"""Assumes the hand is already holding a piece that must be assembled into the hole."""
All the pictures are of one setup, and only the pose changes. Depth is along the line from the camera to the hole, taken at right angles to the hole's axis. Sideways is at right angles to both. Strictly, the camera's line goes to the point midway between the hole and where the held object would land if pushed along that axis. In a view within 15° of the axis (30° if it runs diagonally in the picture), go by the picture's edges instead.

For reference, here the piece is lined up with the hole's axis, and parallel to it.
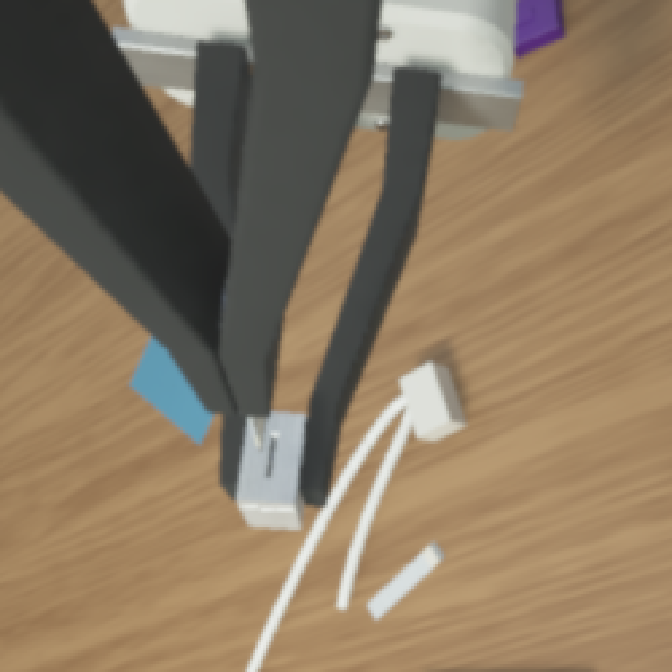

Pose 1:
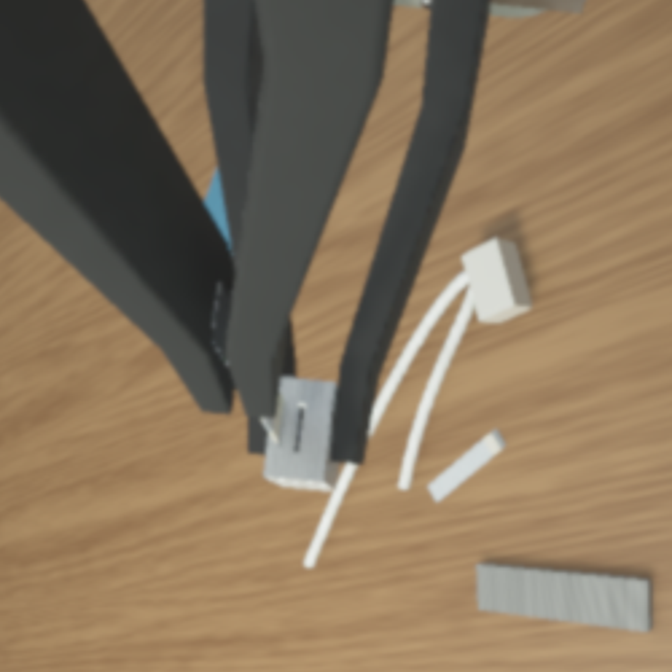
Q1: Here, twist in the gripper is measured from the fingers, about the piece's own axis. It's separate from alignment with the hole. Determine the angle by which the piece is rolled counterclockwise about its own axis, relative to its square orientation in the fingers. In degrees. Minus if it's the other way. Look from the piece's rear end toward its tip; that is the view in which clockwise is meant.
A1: 0

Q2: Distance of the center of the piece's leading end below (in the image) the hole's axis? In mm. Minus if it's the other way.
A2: -0.4

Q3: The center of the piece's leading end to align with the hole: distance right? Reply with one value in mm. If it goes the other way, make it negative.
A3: 3.2

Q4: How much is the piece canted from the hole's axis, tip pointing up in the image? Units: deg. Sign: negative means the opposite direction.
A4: -10

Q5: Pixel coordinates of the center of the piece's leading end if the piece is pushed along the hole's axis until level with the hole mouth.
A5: [285, 427]

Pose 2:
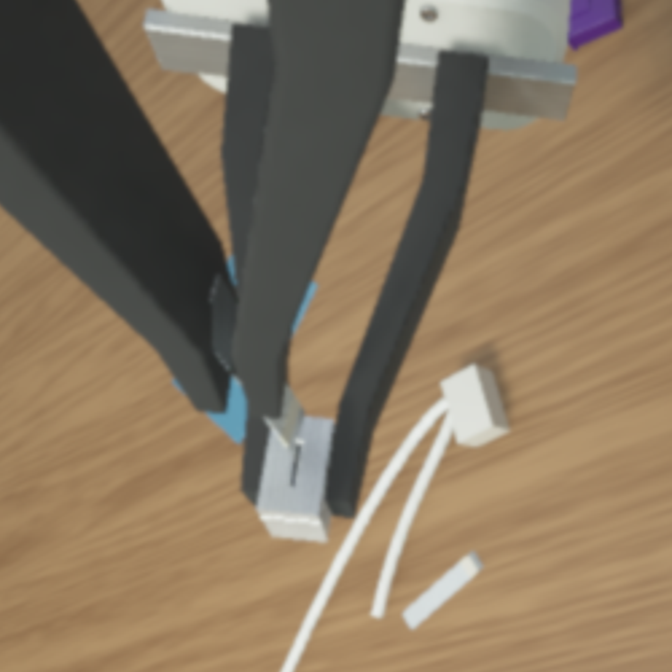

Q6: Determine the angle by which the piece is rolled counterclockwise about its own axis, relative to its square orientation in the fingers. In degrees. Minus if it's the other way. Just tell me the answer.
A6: -9

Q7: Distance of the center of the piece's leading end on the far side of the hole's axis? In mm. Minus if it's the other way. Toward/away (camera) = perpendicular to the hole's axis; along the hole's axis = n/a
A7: 5.6

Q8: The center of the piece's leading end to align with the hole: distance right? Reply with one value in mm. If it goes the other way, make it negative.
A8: -2.7

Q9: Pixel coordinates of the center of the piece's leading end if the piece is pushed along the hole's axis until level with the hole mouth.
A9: [299, 437]

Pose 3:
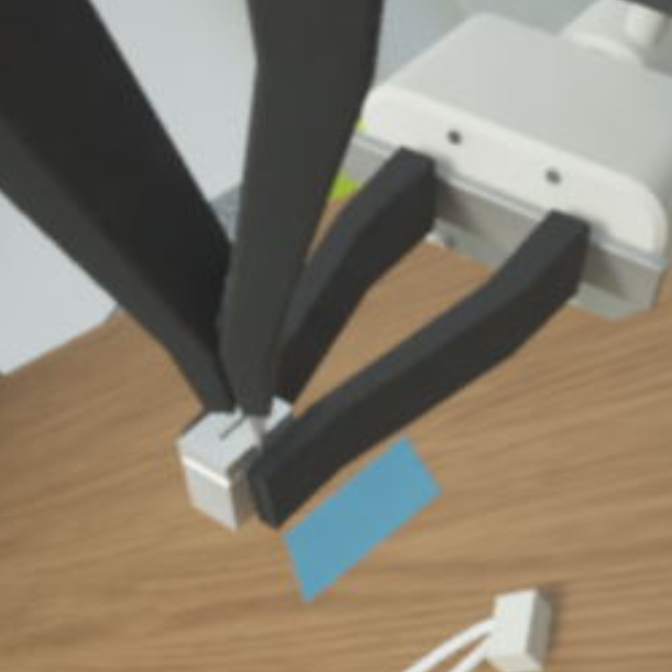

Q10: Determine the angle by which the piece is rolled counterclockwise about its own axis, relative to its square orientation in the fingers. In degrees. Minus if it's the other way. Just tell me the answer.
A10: -2

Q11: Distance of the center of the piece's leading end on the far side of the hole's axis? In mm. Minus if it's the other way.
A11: -5.3

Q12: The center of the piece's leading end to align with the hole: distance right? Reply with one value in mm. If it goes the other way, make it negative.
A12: -5.6

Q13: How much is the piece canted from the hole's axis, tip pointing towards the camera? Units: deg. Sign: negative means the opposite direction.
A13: -21

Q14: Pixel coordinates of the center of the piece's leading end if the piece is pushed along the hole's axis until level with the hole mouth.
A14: [264, 438]

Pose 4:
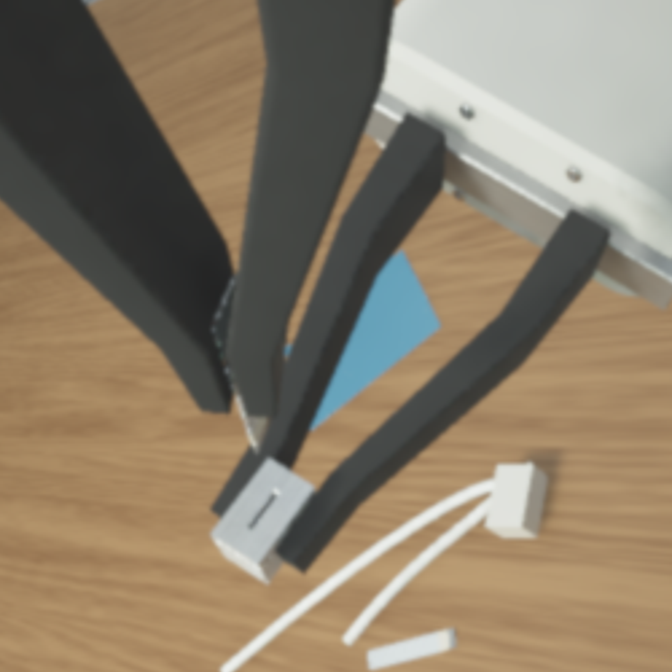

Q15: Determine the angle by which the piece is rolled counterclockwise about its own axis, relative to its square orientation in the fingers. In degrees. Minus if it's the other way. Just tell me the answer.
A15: -13

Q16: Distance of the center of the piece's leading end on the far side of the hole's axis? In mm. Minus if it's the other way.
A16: 10.7

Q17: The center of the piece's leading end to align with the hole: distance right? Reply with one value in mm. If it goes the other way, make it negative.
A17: -6.0

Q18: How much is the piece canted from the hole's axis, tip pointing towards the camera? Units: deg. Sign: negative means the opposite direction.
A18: 0

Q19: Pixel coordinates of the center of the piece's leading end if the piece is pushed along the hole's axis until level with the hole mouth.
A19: [273, 462]

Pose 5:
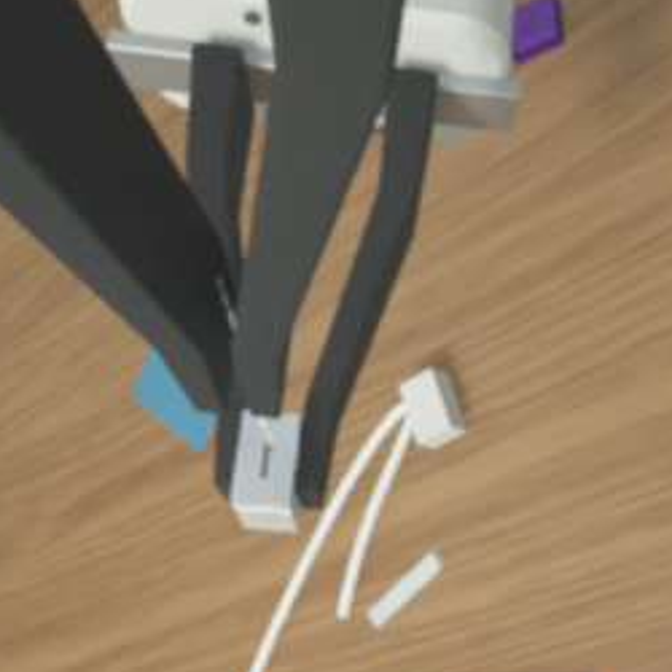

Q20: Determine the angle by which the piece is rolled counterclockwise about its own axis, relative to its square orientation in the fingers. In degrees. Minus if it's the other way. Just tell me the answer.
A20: 25

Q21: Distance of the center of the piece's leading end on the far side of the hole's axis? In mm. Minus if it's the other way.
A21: 0.1

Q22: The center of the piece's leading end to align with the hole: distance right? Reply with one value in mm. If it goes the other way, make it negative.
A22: -1.5

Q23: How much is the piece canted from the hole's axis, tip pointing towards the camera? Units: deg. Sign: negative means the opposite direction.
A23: -1

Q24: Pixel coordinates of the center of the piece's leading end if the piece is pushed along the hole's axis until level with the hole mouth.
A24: [272, 454]
